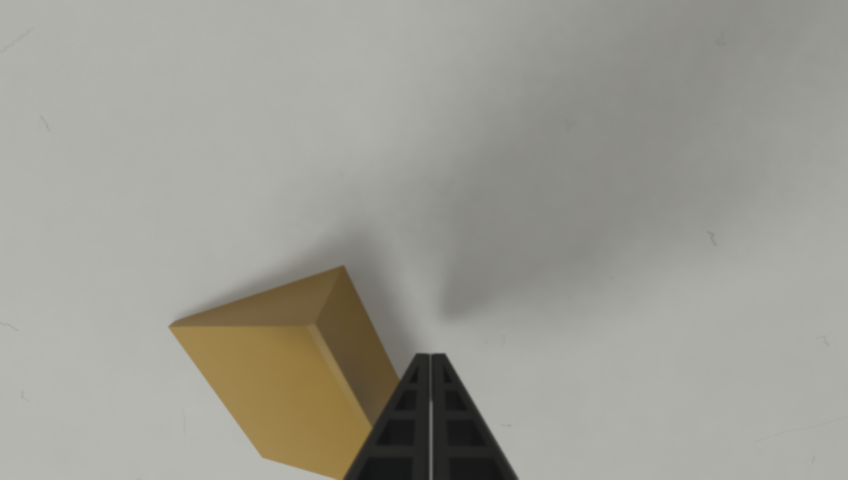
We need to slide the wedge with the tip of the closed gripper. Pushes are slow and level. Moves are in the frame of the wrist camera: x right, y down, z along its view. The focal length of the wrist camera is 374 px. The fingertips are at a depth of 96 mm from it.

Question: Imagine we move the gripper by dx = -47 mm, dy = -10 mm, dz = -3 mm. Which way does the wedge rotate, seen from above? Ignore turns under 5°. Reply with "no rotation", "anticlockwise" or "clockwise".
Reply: anticlockwise

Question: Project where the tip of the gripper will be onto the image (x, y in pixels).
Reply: (243, 333)

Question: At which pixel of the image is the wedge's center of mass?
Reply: (312, 384)

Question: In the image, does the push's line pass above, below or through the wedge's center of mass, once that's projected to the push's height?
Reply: Above it

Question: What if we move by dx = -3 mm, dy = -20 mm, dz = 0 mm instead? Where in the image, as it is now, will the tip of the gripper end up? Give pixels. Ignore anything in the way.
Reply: (417, 292)

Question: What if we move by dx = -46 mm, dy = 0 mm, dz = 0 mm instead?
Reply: (251, 369)
